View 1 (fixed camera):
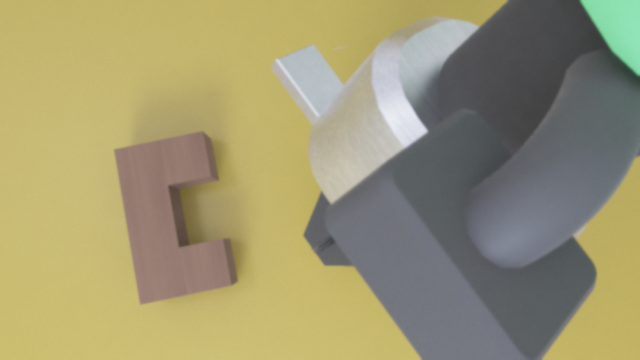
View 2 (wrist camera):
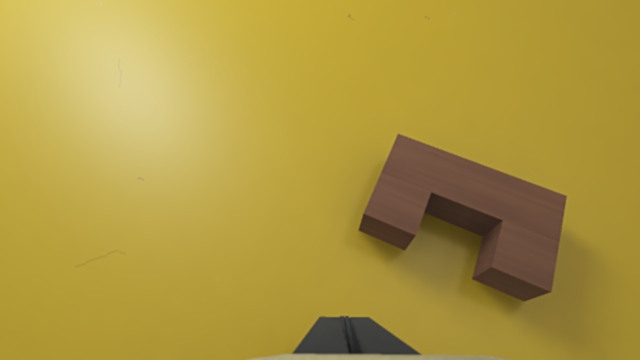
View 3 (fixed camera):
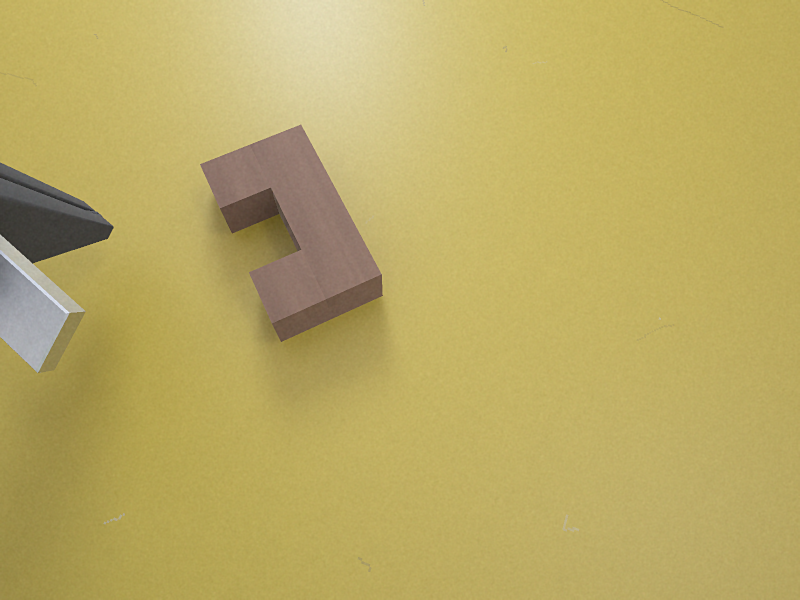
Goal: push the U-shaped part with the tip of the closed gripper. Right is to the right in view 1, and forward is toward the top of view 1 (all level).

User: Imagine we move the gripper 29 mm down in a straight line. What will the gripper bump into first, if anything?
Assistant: The table
